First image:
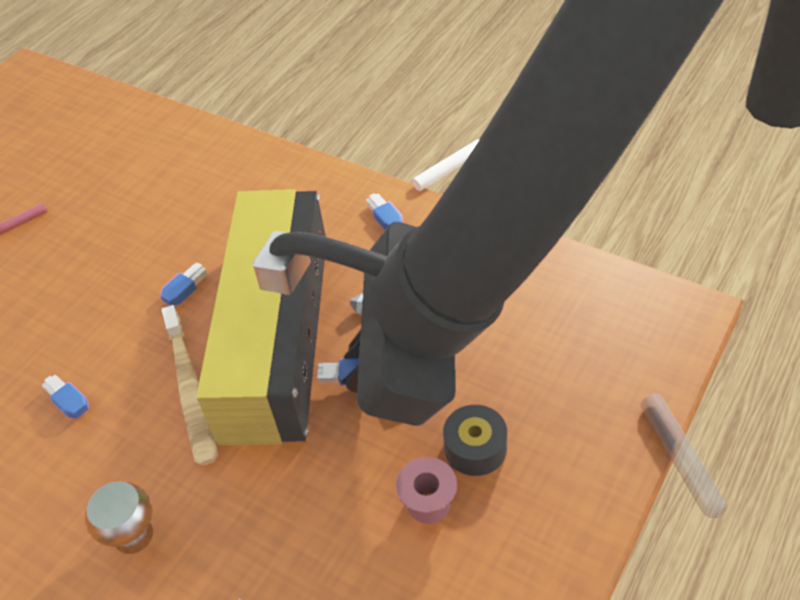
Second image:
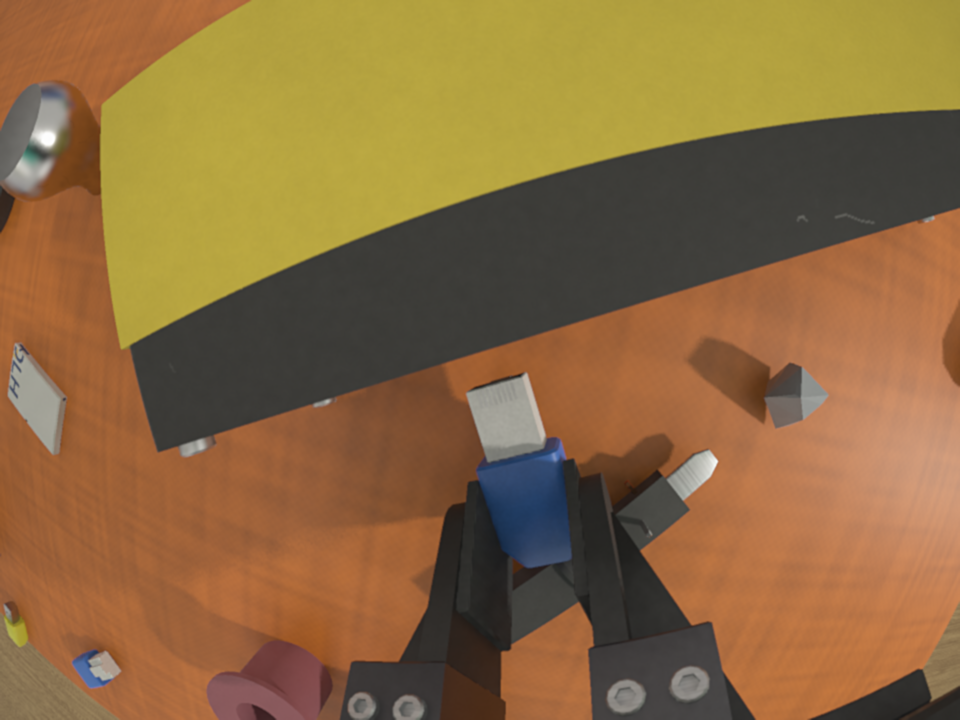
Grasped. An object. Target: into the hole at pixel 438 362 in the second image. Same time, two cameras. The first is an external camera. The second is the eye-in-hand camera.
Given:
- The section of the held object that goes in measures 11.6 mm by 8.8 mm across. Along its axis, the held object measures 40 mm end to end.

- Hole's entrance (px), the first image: (304, 371)
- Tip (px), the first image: (318, 372)
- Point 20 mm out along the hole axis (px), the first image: (333, 370)
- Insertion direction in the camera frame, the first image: [-1.00, 0.03, 0.08]
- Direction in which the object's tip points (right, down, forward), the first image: [-1.00, 0.03, 0.08]
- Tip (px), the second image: (496, 381)
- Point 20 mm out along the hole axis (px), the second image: (472, 470)
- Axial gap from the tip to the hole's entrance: 0.0072 m
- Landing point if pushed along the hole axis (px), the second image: (486, 347)
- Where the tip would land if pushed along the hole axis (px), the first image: (308, 373)

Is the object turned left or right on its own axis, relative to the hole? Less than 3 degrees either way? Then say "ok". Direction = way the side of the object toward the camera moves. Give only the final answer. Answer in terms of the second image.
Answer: Left

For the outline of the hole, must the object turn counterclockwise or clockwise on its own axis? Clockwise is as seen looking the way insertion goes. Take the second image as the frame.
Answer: Clockwise

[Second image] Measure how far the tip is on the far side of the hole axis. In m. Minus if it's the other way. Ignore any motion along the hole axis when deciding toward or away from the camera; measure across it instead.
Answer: 0.0118

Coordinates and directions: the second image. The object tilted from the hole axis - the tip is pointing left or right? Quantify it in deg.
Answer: 0 degrees
